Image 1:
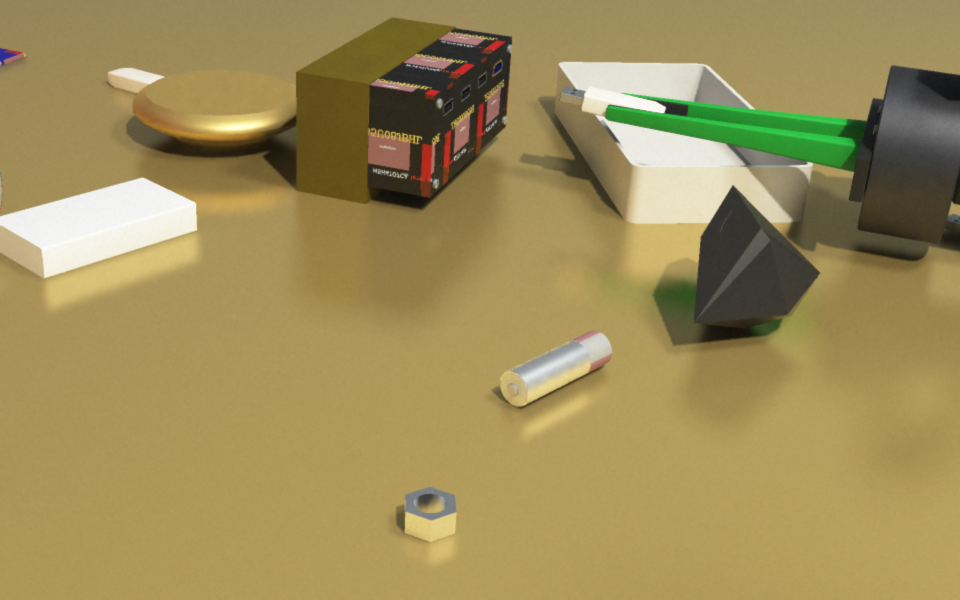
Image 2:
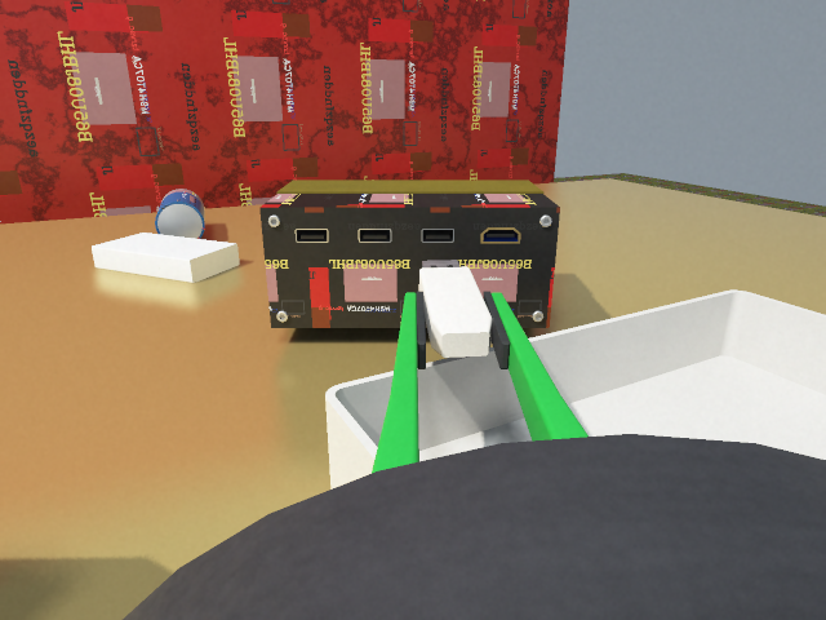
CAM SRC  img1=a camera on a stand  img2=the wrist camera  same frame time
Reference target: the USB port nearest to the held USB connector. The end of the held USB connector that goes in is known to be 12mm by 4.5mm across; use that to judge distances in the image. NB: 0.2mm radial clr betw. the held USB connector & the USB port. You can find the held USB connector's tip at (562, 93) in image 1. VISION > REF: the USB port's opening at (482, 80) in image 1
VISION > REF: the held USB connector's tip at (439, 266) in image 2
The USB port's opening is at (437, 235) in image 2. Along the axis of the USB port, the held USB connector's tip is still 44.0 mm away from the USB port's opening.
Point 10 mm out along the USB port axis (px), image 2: (438, 241)
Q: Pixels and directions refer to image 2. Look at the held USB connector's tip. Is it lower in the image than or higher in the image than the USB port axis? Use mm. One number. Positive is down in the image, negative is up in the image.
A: 0
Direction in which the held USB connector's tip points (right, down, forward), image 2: [-0.08, -0.44, 0.89]
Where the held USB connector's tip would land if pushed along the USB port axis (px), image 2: (434, 235)
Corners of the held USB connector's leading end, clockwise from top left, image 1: (565, 86), (563, 94), (559, 101), (560, 92)
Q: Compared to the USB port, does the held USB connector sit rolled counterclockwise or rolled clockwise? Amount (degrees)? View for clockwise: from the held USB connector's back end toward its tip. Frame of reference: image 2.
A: 0 degrees
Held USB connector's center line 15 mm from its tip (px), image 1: (590, 100)
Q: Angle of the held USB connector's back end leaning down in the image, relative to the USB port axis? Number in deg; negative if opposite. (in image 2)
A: 6
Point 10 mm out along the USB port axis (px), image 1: (500, 82)
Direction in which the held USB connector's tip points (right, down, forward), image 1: [-0.96, -0.25, 0.15]
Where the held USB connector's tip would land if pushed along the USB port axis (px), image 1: (481, 80)
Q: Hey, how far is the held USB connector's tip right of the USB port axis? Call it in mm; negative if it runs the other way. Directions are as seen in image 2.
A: -1
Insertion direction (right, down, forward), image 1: [-0.94, -0.20, 0.27]
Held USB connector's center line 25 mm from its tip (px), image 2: (450, 298)
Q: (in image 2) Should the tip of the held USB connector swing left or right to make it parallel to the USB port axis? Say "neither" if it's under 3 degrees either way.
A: Right
